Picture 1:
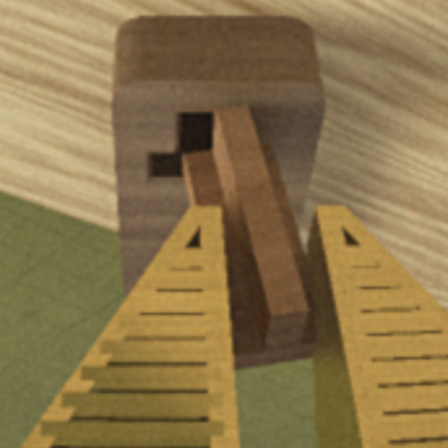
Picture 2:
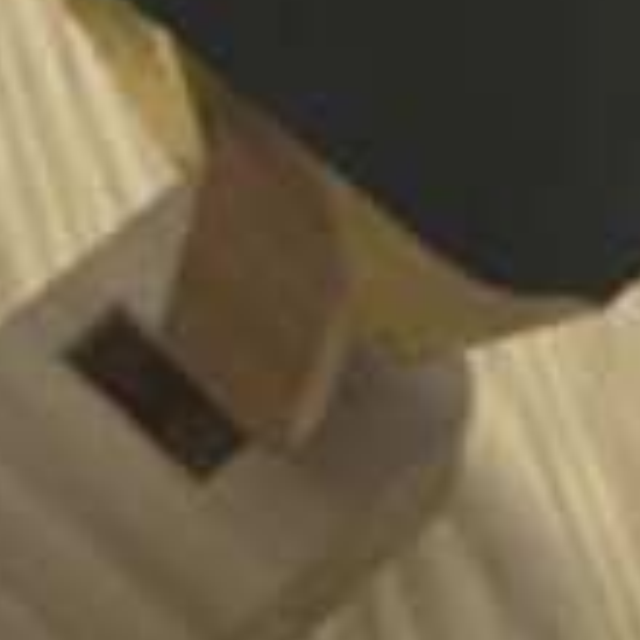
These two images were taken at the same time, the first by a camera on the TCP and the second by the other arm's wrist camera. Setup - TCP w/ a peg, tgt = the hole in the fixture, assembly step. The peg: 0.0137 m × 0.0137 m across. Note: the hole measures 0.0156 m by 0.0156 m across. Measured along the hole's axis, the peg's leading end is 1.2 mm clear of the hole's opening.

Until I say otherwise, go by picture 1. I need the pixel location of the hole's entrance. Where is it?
(201, 149)
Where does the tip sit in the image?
(228, 138)
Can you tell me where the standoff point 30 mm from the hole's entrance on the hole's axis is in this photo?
(207, 319)
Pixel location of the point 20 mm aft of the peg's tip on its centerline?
(258, 245)
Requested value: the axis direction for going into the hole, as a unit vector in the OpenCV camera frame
[0.00, -0.76, 0.65]
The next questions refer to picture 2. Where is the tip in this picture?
(275, 350)
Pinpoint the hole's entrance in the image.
(204, 357)
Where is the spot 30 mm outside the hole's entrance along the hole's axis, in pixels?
(212, 139)
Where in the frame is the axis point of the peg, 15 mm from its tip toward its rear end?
(307, 263)
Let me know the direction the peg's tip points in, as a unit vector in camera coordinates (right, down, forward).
[-0.15, 0.52, 0.84]
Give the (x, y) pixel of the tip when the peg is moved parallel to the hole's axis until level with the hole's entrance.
(275, 357)
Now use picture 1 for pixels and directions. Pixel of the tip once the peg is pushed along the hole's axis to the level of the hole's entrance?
(228, 132)
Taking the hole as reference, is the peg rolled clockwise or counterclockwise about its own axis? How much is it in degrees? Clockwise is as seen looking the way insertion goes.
0.0°
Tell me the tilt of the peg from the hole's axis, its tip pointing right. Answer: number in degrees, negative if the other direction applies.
-8.9
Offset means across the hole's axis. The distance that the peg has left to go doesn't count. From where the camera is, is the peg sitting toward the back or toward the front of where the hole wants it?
front
